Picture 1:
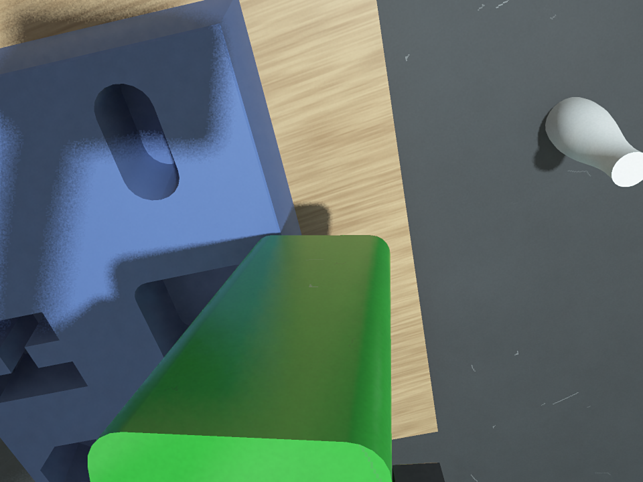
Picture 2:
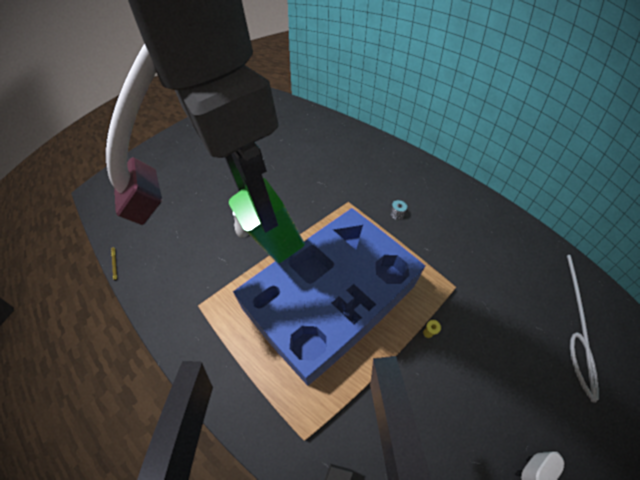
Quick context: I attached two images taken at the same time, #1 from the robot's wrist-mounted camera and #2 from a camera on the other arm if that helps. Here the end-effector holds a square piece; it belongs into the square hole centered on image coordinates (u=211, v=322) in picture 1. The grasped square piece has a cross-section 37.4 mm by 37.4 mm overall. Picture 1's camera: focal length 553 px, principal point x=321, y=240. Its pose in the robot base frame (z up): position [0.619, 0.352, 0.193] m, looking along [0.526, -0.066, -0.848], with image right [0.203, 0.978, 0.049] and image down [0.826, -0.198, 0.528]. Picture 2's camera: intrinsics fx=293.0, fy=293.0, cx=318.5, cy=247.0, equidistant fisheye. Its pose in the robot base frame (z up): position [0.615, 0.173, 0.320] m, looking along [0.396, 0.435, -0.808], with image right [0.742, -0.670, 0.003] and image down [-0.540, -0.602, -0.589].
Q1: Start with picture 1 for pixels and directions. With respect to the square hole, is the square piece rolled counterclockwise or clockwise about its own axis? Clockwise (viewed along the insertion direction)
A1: Clockwise

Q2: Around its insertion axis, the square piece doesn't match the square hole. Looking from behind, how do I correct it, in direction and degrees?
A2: Counter-clockwise by 9°

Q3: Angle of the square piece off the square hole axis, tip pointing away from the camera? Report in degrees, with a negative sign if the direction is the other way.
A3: +15

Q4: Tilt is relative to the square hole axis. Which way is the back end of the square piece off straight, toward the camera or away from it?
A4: Toward the camera, by 15°.

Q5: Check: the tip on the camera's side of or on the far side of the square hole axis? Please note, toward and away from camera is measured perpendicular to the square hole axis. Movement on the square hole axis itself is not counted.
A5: Camera's side

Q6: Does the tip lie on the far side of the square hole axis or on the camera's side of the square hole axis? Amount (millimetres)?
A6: Camera's side, 18.8 mm
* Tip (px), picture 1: x=323, y=299
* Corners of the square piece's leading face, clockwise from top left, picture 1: x=253, y=235, x=390, y=235, x=390, y=361, x=261, y=358
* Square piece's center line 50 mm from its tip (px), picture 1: x=293, y=396
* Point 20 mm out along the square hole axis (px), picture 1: x=202, y=369
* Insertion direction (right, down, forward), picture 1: [-0.05, -0.53, 0.85]
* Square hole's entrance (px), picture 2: x=311, y=263
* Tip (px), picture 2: x=283, y=241
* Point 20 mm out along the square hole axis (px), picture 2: x=310, y=252
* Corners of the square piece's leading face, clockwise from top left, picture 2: x=260, y=238, x=288, y=219, x=306, y=244, x=277, y=265
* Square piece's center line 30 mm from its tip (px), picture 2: x=275, y=230
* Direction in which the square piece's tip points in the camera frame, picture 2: [0.15, 0.33, 0.93]
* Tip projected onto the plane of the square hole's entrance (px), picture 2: x=283, y=247
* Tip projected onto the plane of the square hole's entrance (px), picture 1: x=321, y=278

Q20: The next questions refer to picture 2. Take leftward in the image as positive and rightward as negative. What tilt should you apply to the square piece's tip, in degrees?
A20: 11°

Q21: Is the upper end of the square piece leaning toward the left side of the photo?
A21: Yes

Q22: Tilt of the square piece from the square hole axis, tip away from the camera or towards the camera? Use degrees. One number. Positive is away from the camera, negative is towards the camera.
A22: +15

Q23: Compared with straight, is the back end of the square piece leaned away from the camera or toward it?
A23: Toward the camera
